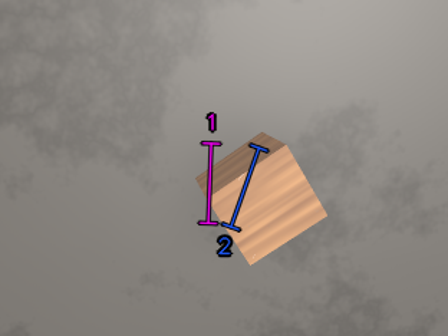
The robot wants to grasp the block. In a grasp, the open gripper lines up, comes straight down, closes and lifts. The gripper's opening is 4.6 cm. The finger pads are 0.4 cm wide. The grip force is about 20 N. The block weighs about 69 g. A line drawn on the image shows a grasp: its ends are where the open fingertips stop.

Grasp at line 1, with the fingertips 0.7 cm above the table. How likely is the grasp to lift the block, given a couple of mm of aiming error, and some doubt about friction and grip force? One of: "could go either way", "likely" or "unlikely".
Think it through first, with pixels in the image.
Open fingertips: (211, 143) and (208, 223)
Way in: clear.
The fingers overlap it by 5.3 cm from their tips.
They meet a corner or a slope.
That's too steep for friction to hold.
Answer: unlikely
